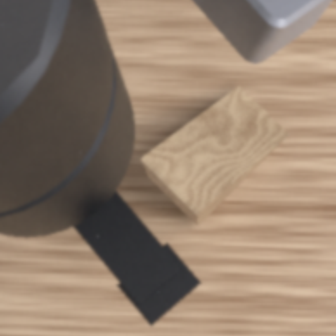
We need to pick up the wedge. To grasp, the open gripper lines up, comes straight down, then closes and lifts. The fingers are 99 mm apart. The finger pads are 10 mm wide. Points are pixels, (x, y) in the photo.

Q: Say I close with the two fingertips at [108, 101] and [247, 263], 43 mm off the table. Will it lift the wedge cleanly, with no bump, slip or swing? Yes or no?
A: Yes
